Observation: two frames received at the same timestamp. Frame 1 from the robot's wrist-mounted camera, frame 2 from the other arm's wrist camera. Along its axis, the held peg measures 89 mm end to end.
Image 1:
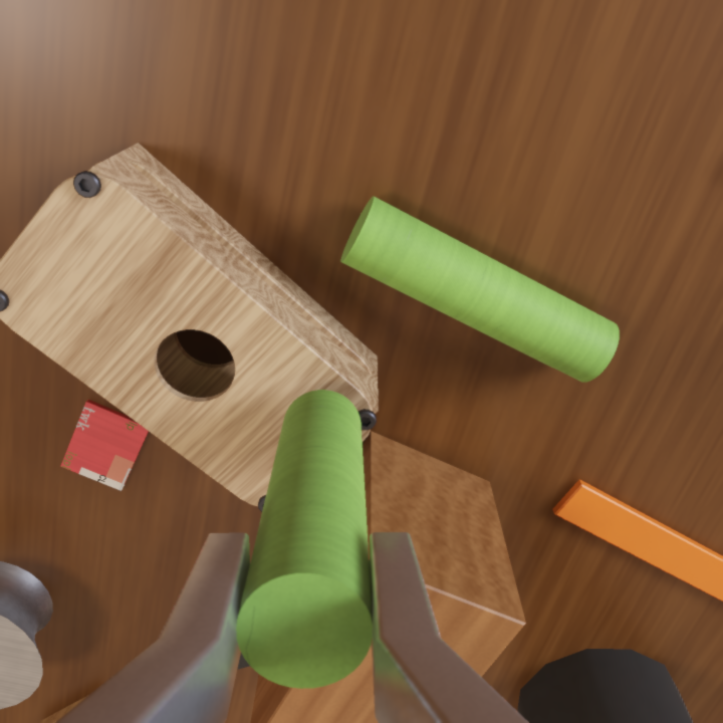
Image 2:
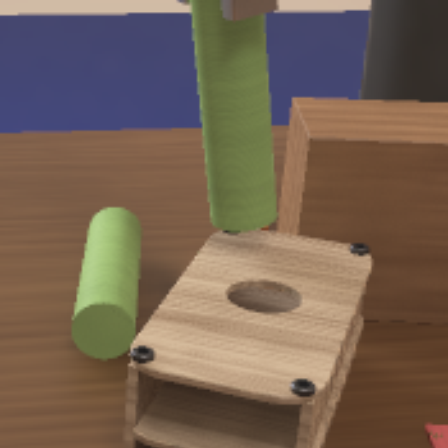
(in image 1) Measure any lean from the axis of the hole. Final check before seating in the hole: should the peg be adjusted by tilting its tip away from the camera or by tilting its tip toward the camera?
It should be adjusted by tilting its tip 10° toward the camera.
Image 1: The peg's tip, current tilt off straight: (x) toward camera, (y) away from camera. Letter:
y
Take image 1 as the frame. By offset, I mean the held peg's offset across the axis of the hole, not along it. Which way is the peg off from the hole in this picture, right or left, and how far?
Right, 39.4 mm
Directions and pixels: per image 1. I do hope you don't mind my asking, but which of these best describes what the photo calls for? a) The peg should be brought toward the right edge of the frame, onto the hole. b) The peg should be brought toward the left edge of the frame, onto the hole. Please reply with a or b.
b
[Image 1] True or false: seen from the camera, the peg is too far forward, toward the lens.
False
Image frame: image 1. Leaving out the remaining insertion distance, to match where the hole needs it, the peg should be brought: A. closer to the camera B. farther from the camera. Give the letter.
A
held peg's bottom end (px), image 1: (322, 426)
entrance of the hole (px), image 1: (194, 366)
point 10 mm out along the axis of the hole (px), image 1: (186, 382)
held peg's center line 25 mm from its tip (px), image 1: (318, 463)
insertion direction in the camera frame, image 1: [0.01, -0.45, 0.89]
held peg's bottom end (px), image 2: (243, 217)
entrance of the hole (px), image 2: (264, 296)
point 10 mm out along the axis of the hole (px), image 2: (267, 266)
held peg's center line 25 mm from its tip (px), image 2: (238, 147)
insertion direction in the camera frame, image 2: [-0.02, 0.89, 0.45]
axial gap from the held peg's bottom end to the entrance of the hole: 10.1 mm
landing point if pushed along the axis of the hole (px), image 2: (241, 244)
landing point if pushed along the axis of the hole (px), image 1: (324, 408)
